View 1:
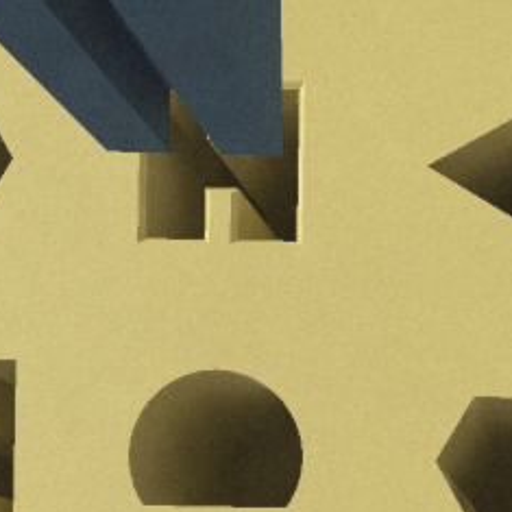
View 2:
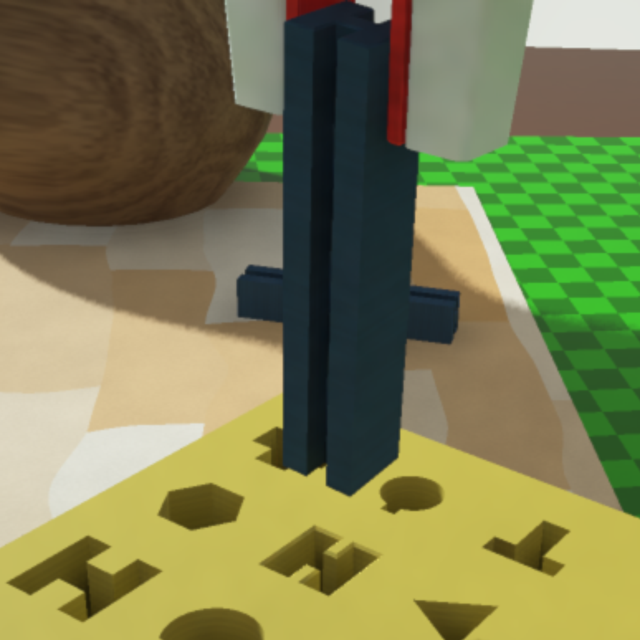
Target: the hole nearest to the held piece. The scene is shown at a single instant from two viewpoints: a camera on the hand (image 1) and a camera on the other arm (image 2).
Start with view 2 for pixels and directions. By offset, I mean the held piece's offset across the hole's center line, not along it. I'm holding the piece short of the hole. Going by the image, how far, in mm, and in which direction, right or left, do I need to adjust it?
2.5 mm, left
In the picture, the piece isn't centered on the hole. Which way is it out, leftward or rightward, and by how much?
Rightward, 2.5 mm
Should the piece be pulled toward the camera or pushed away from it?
pushed
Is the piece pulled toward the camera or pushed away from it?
pulled
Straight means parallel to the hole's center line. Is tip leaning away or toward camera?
away
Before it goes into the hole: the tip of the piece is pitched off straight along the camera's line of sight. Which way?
Away from the lens
